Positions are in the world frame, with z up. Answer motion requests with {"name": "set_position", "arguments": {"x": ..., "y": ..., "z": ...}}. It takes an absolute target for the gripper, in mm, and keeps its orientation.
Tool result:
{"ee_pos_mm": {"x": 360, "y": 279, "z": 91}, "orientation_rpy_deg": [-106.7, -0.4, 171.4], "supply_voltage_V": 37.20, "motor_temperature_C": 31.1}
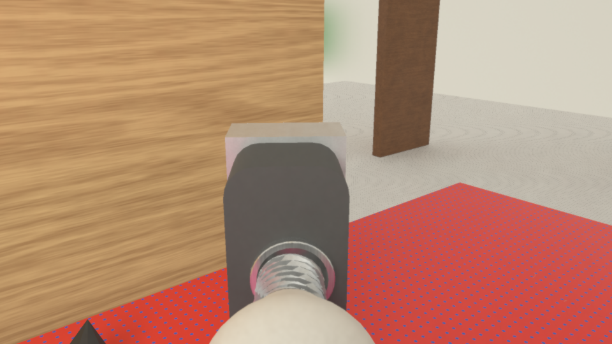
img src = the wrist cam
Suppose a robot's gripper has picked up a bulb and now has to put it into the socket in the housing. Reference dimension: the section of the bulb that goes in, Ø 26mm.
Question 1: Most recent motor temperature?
31.1 C
